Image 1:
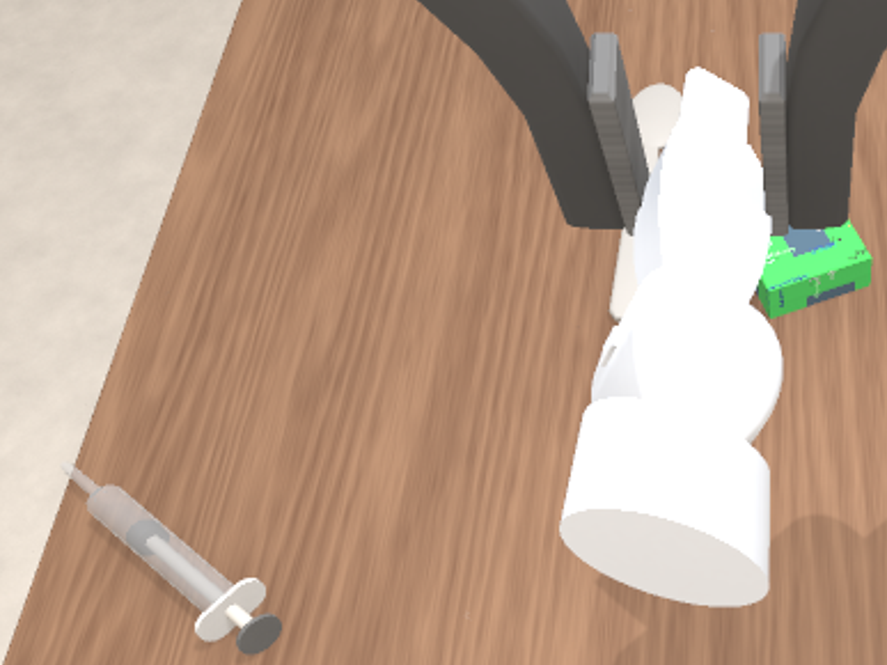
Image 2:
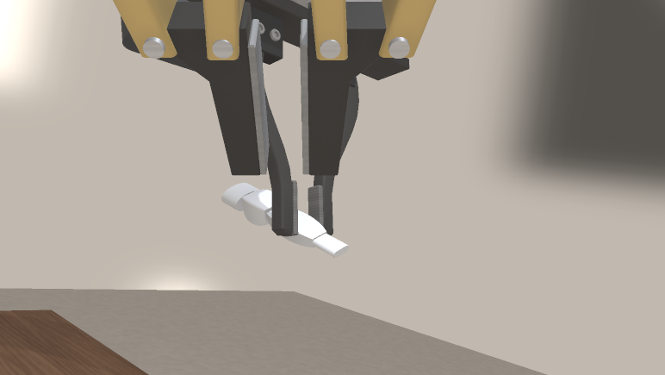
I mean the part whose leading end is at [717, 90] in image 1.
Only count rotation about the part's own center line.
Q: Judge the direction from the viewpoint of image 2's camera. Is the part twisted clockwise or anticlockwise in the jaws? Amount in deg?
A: Anticlockwise, 30°
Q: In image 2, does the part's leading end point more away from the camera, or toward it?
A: Toward
